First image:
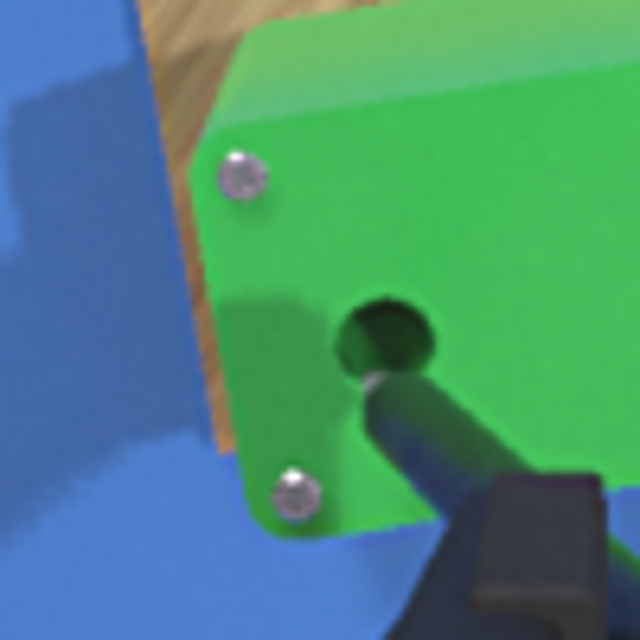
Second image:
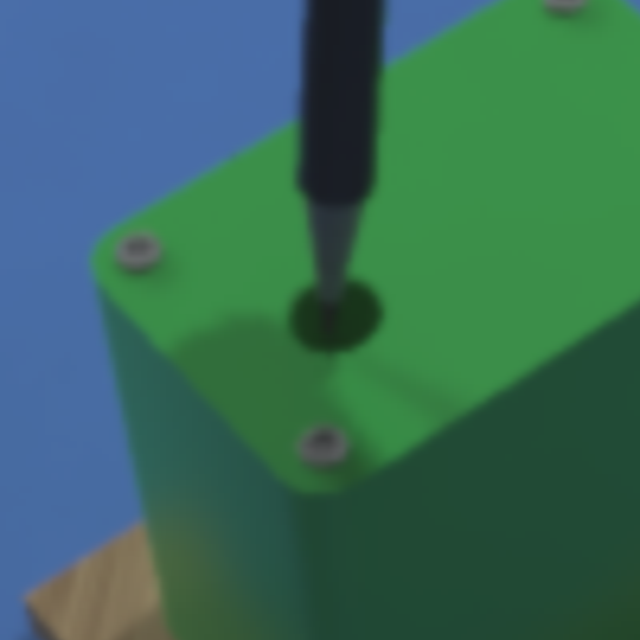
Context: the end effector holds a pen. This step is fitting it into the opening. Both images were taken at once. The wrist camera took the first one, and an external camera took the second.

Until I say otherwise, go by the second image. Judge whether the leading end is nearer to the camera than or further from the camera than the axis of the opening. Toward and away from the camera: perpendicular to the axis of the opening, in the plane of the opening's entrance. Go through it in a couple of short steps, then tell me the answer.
The second image: leading end at (328, 332), opening at (335, 314)
The first image: leading end at (365, 376), opening at (385, 346)
Let g be the gap along the axis, d the offset away from the second image's camera, and s the offset to the right in the second image
s ≈ -1.0 mm
In the second image it looks -1.8 mm out along the axis: 0.64 g + 0.77 d = -1.8
In the first image it looks 3.1 mm out along the axis: 0.29 g - 0.91 d + 0.3 s = 3.1
Solving: g = 1.2 mm, d = -3.3 mm
Final answer: Nearer

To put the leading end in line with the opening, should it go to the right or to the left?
Right

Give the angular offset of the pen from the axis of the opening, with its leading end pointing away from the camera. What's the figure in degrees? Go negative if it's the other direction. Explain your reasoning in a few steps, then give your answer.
Leading end at (328, 332)
30 mm back along its center line: (339, 104)
If it were straight, that would be at (300, 143)
The difference has a component of 38.8 px further from the camera
At about 7.2 px/mm, that's 38.8 / 7.2 = 5.4 mm
Its tail end leans asin(5.4 / 30) = 10° that way, so its leading end points nearer to the camera
Final answer: -10

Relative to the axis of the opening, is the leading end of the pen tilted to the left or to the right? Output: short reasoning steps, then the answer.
Leading end at (328, 332)
30 mm back along its center line: (339, 104)
If it were straight, that would be at (300, 143)
The difference has a component of 45.3 px to the right
At about 9.84 px/mm, that's 45.3 / 9.84 = 4.6 mm
Its tail end leans asin(4.6 / 30) = 9° that way, so its leading end points to the left
Final answer: Left
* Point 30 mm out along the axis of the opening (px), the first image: (382, 442)
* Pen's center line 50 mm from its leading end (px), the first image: (476, 484)
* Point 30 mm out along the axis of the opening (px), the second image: (307, 126)
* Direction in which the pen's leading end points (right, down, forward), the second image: [-0.09, 0.86, 0.51]
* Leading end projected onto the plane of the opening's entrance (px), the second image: (329, 339)
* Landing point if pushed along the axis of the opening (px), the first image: (365, 372)
